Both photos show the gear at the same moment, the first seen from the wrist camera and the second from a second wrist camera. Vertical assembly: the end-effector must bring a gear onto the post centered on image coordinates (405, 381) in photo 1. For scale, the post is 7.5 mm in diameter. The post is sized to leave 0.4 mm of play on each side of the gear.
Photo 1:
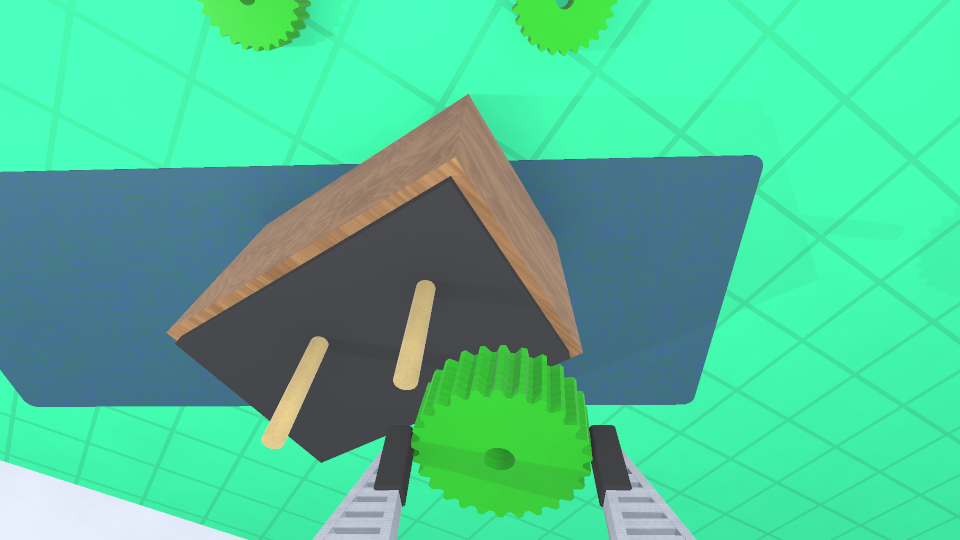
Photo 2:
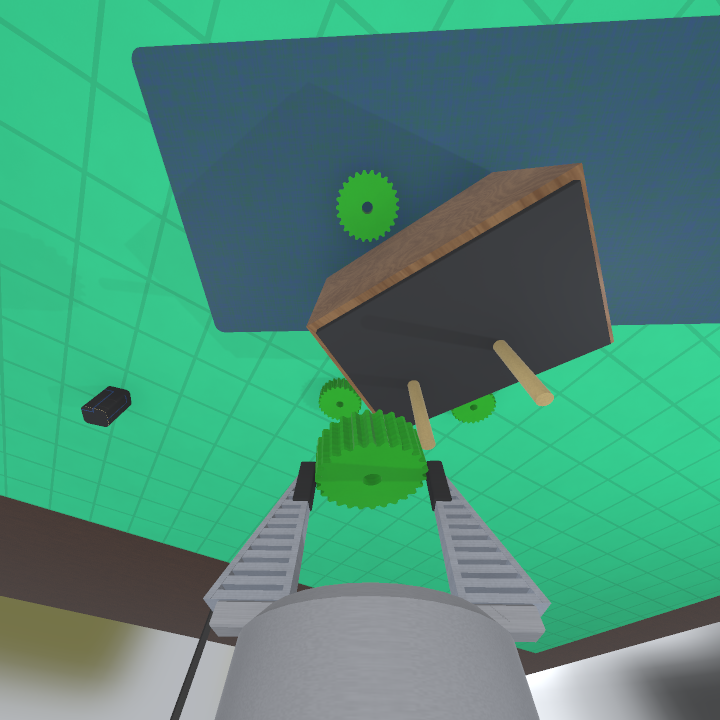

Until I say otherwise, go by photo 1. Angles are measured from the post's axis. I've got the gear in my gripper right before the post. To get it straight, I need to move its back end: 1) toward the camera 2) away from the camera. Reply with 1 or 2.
2
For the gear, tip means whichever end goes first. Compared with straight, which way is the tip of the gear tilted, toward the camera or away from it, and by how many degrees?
Away from the camera, 3.2°
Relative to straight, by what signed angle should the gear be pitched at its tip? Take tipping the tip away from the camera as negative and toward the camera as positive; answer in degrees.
+3.2°
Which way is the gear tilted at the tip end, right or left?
Right
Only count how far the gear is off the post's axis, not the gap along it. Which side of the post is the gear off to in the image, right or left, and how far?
Right, 29.8 mm
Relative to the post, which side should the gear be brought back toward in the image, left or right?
Left
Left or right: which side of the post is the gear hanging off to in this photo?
right
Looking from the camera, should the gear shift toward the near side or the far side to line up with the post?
Near side
